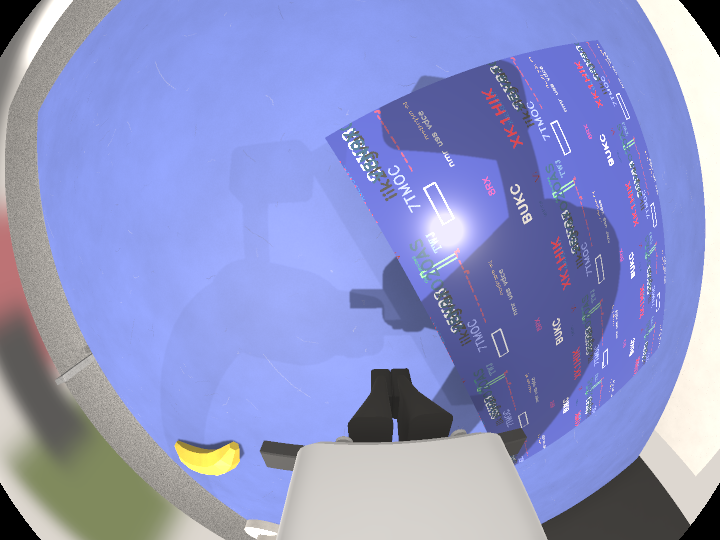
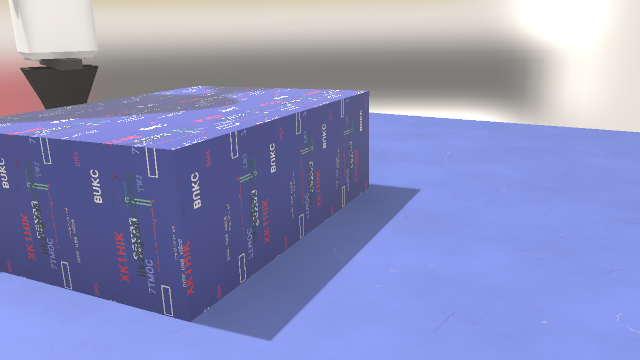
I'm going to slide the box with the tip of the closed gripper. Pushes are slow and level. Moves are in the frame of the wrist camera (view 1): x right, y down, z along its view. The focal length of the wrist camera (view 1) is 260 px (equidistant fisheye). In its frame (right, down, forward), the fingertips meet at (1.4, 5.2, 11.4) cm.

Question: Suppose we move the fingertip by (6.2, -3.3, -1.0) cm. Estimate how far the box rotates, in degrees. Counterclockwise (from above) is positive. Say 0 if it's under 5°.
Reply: 0

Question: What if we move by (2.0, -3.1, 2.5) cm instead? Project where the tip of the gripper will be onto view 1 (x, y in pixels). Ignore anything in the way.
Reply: (422, 307)
